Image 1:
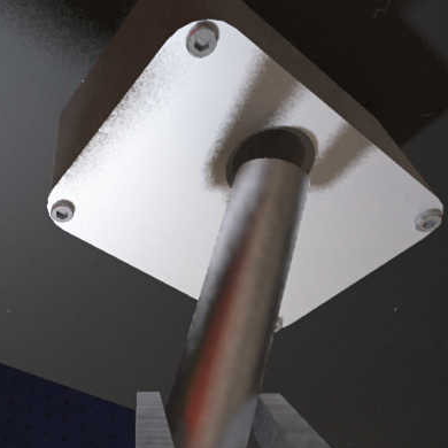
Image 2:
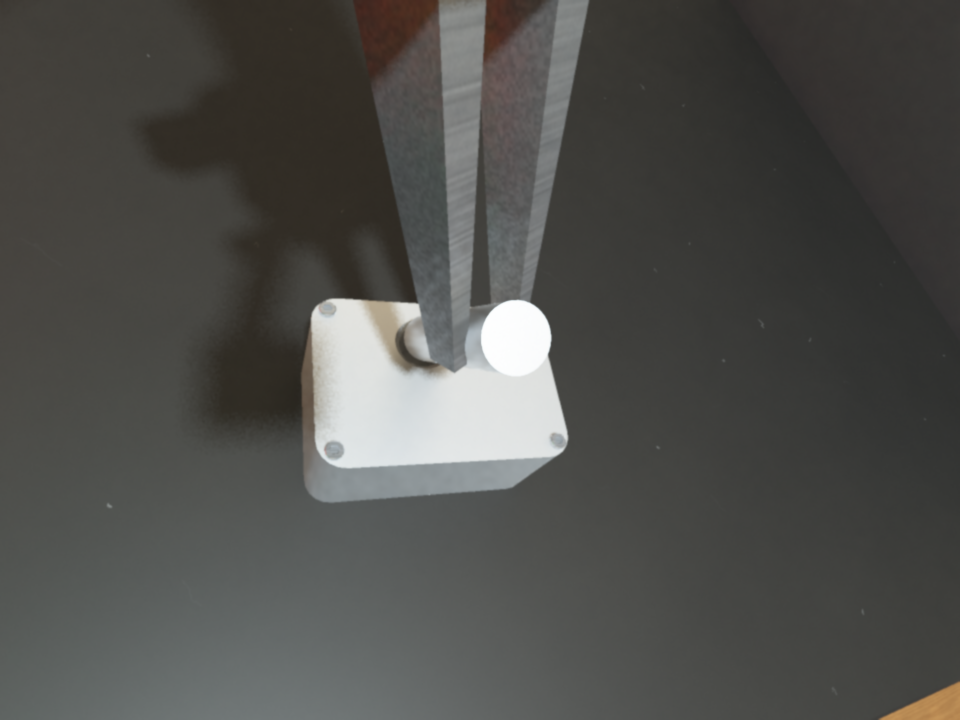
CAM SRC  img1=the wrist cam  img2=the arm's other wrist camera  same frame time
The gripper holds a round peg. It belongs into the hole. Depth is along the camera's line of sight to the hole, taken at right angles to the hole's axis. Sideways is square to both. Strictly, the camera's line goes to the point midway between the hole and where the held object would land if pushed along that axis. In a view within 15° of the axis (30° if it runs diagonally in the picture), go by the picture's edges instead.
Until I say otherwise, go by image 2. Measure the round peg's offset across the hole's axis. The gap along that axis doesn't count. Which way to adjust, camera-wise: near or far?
Far.
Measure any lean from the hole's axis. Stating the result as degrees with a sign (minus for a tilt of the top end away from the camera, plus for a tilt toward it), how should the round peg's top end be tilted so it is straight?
-28°
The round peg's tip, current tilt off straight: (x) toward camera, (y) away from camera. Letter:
y
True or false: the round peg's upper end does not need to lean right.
true
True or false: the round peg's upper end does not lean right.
false
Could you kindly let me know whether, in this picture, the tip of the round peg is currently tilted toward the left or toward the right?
The tip is tilted toward the left.
